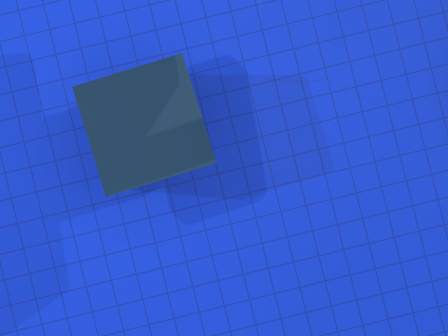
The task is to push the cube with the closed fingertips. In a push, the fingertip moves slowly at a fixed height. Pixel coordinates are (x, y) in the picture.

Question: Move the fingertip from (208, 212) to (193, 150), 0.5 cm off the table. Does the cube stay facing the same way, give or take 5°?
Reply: No.
